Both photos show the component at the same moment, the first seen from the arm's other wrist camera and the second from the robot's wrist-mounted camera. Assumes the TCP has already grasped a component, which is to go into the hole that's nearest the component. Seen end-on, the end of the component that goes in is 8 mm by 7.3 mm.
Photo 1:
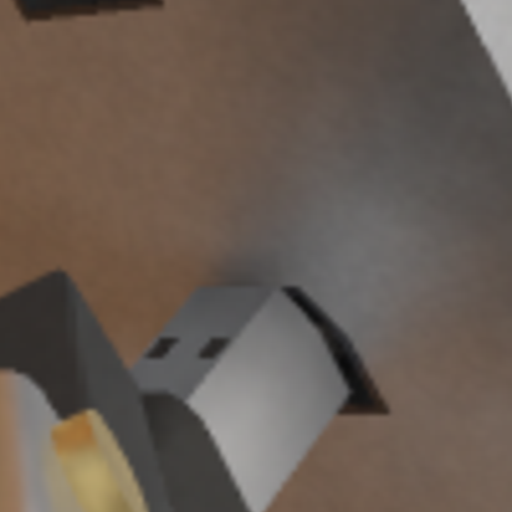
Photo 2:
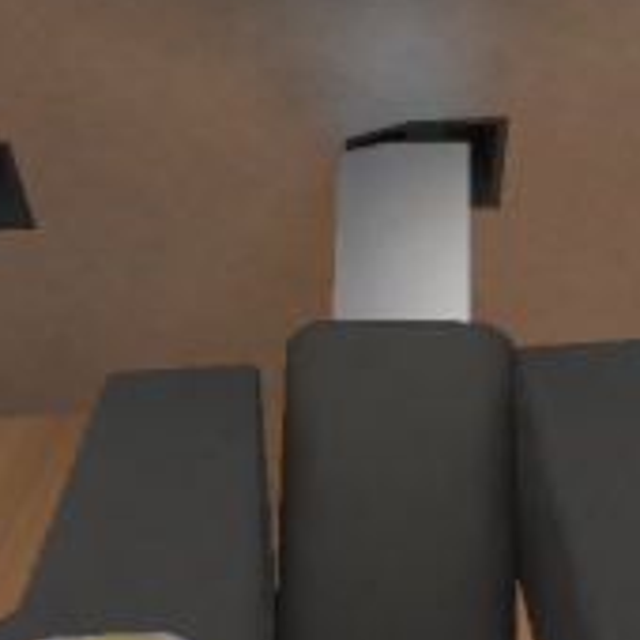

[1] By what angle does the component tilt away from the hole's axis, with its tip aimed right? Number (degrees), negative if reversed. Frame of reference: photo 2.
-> 3
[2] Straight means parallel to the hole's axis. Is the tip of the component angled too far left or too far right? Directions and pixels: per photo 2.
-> Too far right
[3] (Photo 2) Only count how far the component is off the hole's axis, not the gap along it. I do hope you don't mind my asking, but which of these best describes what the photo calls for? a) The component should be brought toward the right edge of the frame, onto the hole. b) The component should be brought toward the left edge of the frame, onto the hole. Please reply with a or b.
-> a
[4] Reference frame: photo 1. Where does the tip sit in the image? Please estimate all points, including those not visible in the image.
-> x=266, y=337
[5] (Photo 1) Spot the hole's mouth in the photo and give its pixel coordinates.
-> x=283, y=350
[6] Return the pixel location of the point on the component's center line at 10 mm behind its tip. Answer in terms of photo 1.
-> x=176, y=451
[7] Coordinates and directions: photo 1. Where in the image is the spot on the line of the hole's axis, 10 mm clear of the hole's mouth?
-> x=198, y=473
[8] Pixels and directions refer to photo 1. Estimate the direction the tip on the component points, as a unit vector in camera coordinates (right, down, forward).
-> [0.61, -0.52, 0.60]
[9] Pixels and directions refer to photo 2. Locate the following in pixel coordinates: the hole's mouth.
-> x=424, y=167
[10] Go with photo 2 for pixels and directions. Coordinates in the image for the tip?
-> x=402, y=176
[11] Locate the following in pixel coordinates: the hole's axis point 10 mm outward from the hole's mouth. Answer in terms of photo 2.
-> x=433, y=321
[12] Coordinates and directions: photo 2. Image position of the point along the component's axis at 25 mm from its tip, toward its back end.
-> x=396, y=584
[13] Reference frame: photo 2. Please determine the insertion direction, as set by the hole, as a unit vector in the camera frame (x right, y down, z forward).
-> [0.00, -0.92, 0.40]
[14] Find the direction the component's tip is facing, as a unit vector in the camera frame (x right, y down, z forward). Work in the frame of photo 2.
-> [0.05, -0.92, 0.40]
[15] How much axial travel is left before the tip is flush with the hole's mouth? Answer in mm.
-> 0 mm
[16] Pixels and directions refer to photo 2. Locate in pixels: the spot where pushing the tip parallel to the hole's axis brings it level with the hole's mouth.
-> x=402, y=171
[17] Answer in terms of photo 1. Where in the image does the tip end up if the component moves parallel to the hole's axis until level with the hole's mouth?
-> x=268, y=332
